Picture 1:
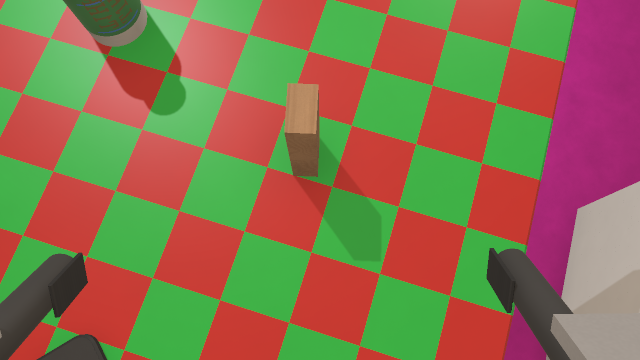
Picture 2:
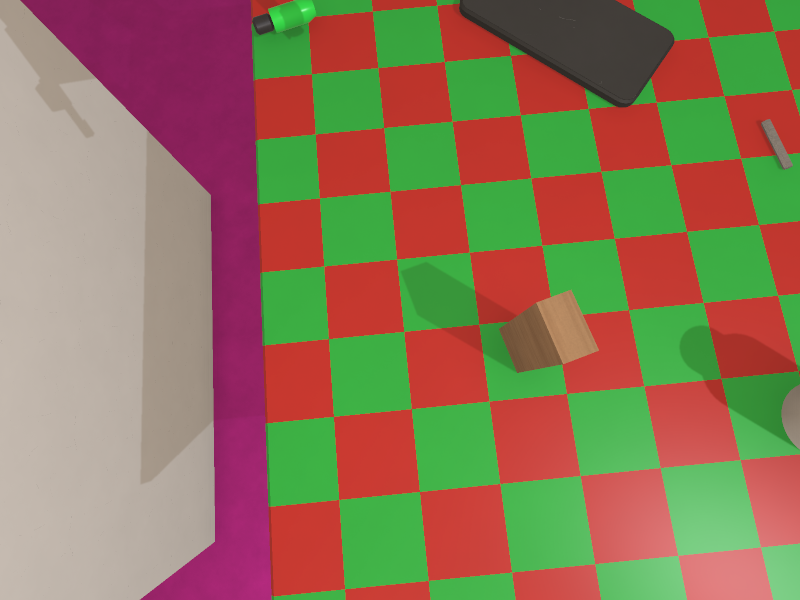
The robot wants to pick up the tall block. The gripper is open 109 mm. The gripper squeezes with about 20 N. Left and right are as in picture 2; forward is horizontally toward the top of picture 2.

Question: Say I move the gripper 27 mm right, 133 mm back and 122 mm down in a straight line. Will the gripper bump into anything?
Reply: No
